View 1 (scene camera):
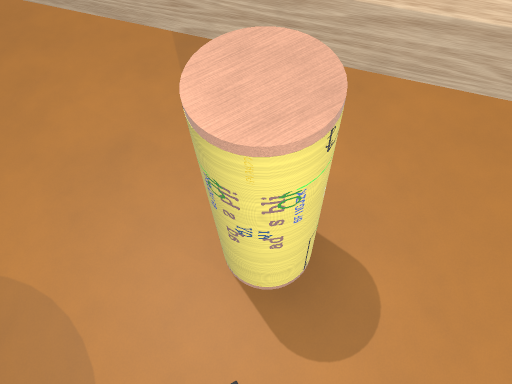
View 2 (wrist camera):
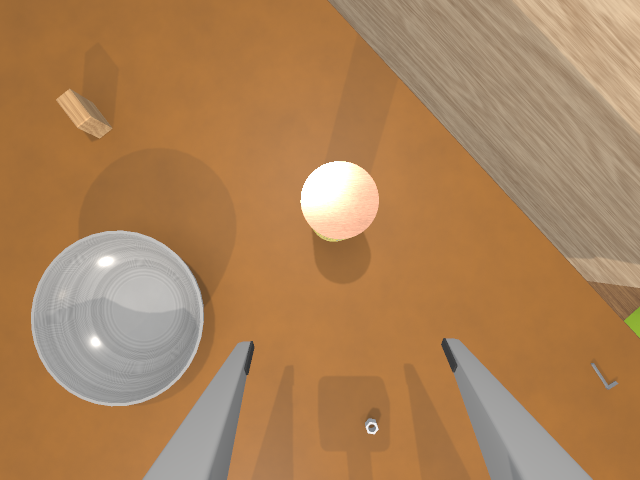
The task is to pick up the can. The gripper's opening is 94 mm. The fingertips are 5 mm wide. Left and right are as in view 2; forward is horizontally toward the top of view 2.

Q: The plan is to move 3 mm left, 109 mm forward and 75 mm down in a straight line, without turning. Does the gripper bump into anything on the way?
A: No
